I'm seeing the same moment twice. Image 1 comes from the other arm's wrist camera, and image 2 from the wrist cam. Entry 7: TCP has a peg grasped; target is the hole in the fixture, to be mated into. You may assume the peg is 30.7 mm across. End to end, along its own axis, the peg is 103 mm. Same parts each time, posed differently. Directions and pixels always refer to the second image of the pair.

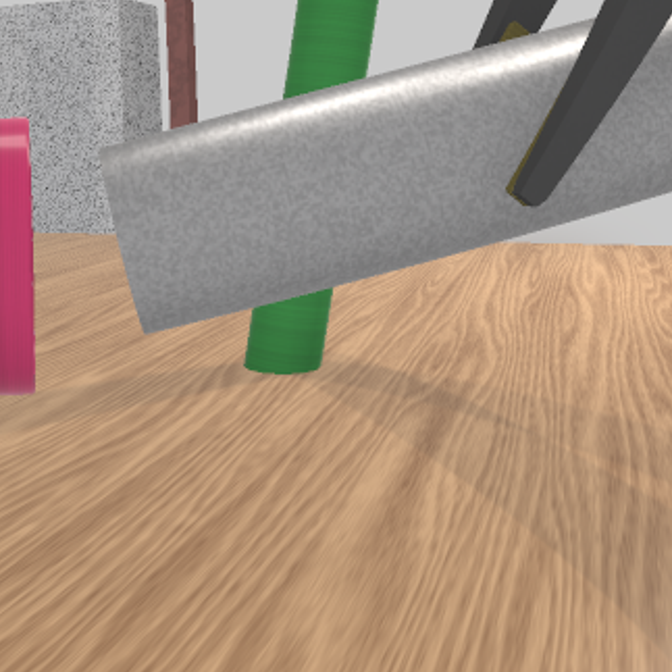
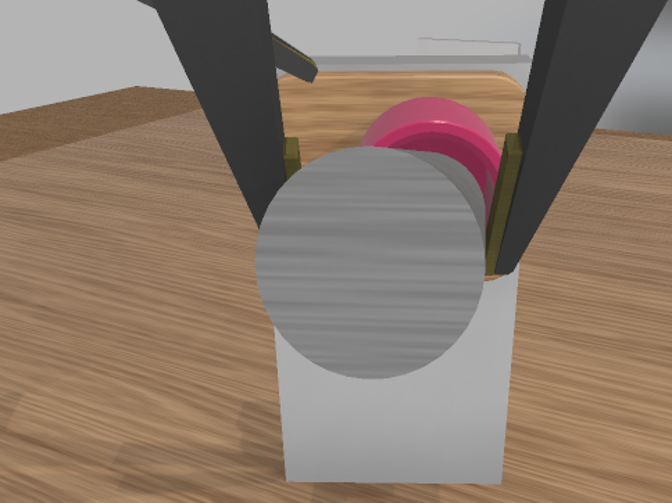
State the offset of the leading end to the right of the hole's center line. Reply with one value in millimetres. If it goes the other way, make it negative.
-1.9
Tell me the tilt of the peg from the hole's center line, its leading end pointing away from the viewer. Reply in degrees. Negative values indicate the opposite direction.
14
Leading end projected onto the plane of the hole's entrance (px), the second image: [423, 198]
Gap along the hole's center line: 14.6 mm

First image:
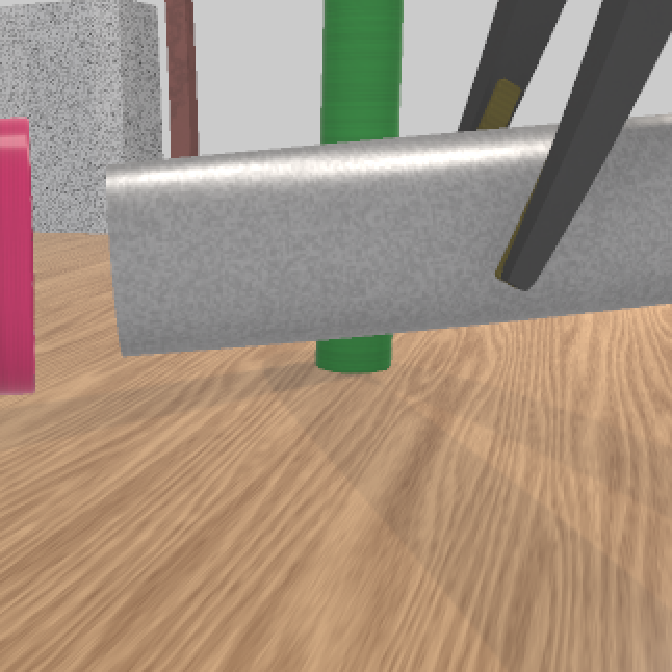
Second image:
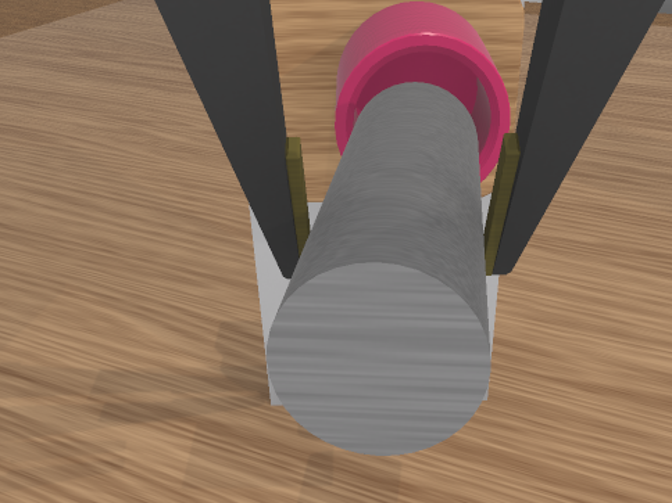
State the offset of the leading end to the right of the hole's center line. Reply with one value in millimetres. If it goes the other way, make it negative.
-3.0
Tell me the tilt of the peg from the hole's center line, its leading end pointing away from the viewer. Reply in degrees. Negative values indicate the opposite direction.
5
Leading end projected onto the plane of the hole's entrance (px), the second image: [411, 129]
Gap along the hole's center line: 13.4 mm

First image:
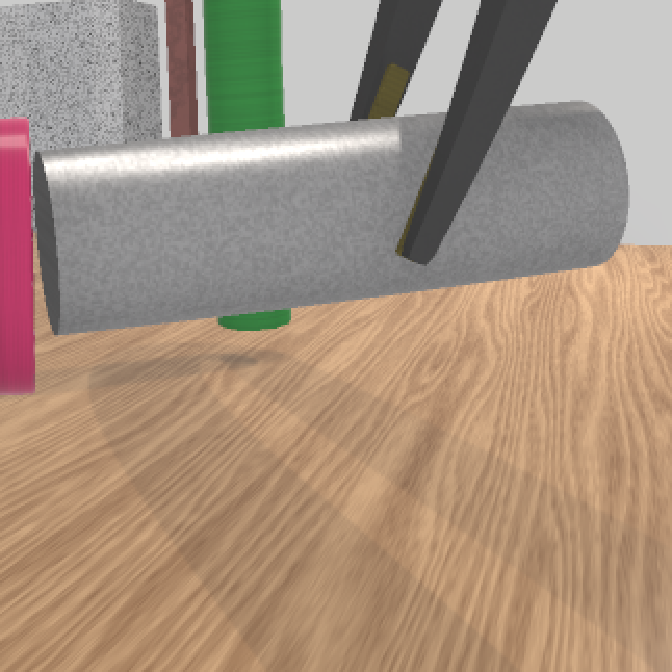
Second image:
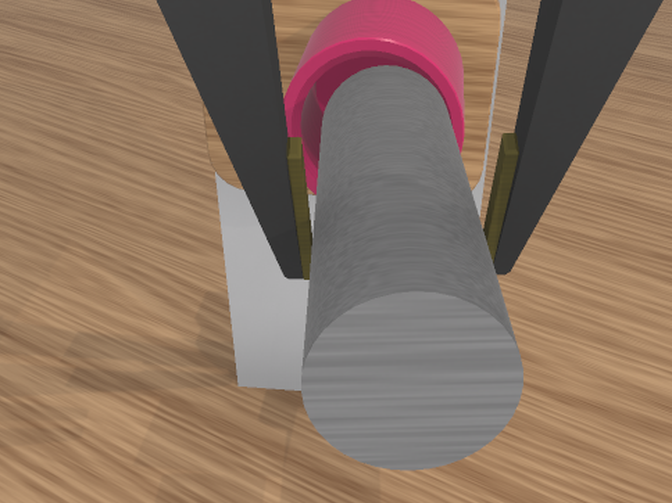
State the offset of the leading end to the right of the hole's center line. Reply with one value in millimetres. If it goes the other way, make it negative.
3.3
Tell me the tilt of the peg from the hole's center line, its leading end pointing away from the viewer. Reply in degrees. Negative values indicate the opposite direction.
5
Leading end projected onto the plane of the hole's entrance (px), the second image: [386, 128]
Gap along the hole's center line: 2.2 mm

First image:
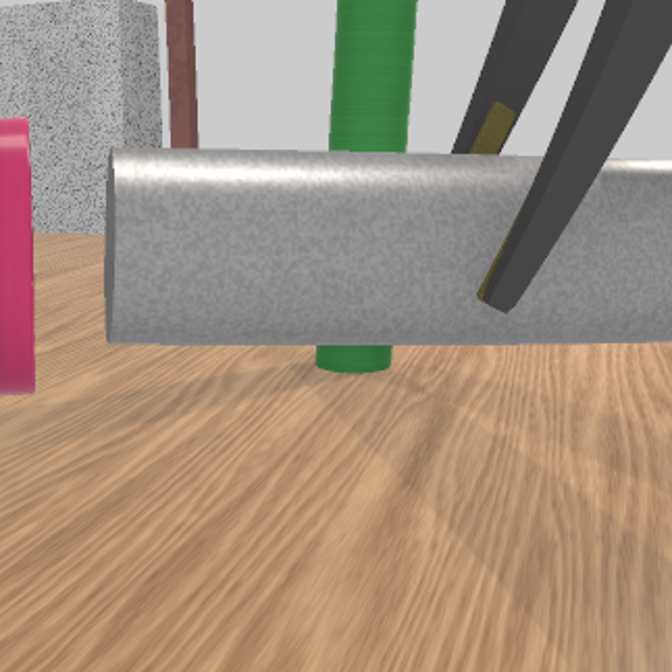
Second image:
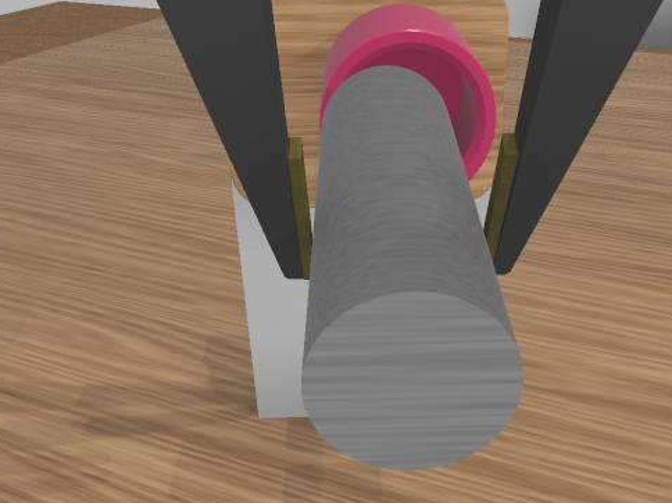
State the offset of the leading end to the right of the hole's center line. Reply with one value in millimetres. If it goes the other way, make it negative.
-5.7
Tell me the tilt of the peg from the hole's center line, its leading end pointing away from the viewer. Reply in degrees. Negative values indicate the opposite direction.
-2
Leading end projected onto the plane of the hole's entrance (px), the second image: [383, 117]
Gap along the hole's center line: 12.1 mm

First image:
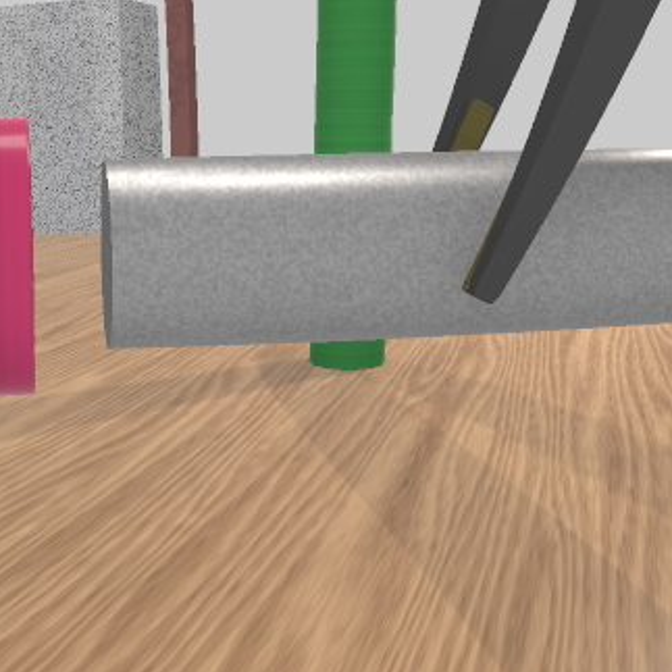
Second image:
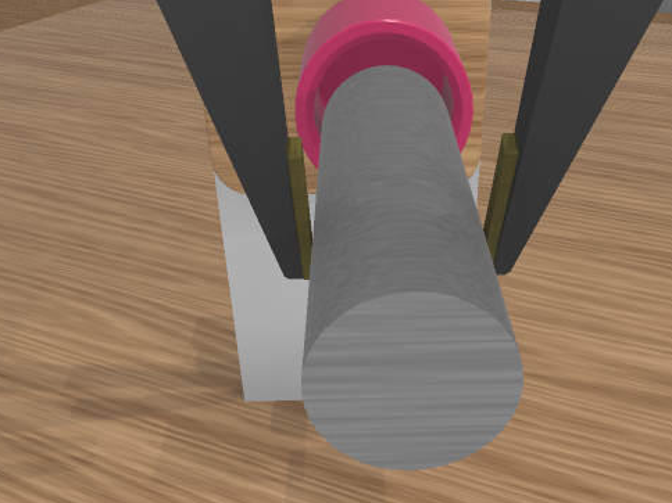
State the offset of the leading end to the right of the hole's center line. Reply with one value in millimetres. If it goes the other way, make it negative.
0.0
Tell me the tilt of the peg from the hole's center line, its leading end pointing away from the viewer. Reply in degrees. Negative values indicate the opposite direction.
0
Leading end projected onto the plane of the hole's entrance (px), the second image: [384, 115]
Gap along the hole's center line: 11.9 mm
